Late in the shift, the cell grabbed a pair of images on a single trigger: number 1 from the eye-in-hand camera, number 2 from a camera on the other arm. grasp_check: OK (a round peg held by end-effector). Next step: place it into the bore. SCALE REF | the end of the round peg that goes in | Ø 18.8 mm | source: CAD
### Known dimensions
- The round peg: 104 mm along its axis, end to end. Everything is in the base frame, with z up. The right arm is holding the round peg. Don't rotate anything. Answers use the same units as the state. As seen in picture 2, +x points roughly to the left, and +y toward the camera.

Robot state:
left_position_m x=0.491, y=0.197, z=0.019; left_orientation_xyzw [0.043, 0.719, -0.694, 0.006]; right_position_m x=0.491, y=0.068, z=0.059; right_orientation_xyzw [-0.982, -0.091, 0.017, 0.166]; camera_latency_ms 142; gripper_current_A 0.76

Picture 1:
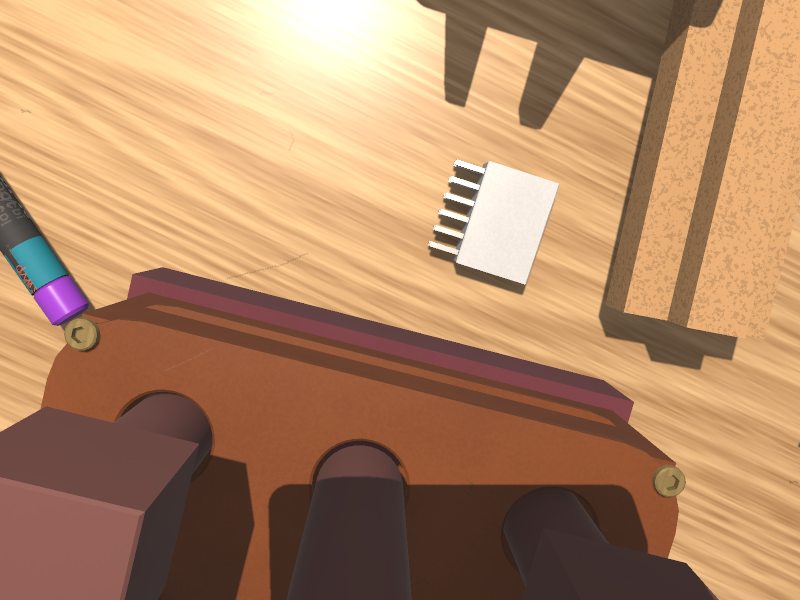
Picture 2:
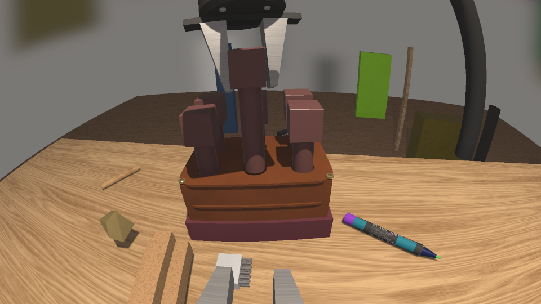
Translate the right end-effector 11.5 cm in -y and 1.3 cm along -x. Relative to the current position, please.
x=-0.013, y=-0.115, z=0.000
